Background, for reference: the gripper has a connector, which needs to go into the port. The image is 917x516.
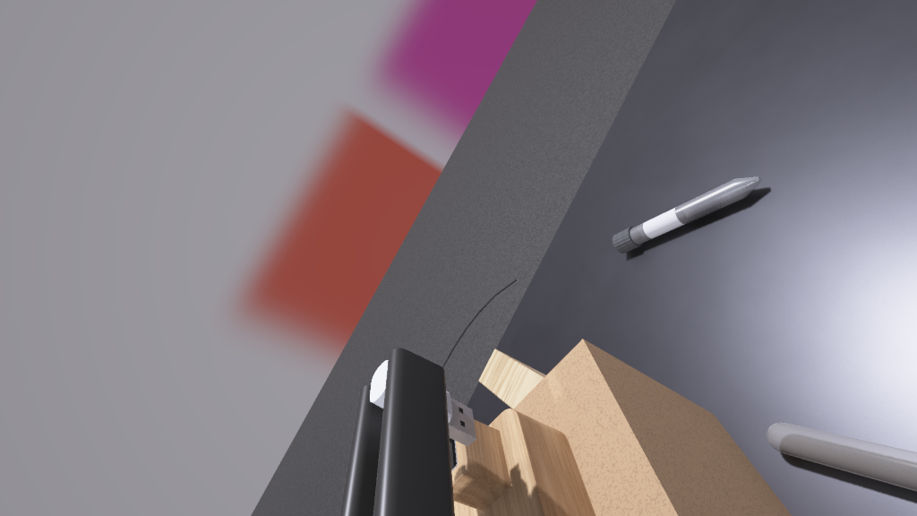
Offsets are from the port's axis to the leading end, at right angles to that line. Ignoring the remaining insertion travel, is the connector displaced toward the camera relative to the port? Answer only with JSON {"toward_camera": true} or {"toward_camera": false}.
{"toward_camera": true}
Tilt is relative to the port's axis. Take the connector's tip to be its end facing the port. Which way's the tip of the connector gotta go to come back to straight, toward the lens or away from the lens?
Toward
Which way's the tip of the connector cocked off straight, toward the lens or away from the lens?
Away
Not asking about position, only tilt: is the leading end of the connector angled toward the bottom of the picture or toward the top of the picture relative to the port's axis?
Down
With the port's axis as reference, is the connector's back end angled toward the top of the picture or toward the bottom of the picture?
Up
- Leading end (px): (470, 427)
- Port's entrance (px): (451, 452)
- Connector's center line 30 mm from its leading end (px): (396, 389)
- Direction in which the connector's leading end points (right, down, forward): [0.76, 0.54, 0.38]
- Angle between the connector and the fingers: 89 degrees
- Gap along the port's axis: 3.0 mm
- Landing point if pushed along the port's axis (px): (477, 430)
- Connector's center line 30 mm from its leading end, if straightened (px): (391, 393)
